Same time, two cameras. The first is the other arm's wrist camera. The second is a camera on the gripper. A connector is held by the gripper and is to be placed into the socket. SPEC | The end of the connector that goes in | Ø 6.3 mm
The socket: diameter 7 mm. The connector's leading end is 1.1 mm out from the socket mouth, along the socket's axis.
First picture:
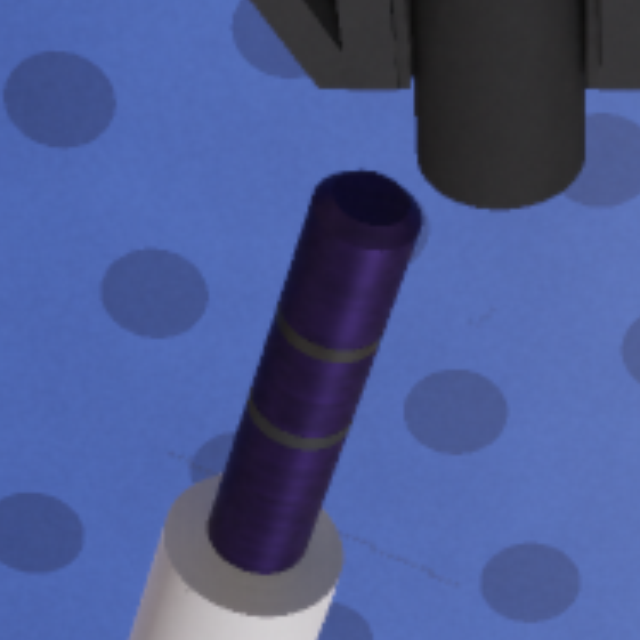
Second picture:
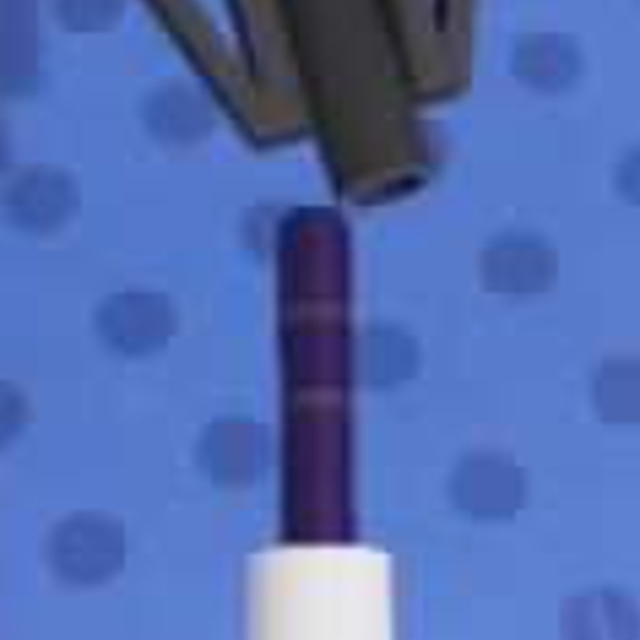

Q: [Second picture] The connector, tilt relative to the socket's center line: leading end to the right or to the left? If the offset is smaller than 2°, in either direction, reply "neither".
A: right
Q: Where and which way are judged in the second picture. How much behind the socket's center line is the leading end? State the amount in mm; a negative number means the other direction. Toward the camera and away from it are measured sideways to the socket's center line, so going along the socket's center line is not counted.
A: -3.6
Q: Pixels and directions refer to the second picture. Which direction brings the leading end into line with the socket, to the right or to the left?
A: right
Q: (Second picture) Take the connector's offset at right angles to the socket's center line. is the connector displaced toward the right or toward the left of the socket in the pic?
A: toward the left
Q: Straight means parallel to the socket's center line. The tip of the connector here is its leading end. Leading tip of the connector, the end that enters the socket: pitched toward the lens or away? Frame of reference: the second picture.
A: Away
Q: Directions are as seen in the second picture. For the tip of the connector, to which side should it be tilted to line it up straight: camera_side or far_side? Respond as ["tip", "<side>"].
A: ["tip", "camera_side"]
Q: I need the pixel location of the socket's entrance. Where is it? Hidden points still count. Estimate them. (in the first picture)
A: (501, 153)
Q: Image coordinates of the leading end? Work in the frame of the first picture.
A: (371, 197)
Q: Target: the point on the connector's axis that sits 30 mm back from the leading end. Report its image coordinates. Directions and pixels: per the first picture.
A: (254, 543)
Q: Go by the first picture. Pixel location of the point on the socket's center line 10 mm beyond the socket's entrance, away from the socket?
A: (503, 282)
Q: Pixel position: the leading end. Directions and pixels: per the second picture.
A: (313, 214)
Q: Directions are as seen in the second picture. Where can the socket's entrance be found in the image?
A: (387, 190)
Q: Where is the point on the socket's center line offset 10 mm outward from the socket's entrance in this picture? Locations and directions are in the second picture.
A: (422, 295)
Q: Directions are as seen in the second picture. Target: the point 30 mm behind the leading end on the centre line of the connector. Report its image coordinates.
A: (318, 560)
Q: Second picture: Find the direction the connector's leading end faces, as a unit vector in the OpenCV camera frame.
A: [-0.02, -0.96, 0.27]
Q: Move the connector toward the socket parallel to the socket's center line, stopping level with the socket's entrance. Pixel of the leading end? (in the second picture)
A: (309, 202)
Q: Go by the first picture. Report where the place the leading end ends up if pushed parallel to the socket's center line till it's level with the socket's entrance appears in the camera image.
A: (370, 183)
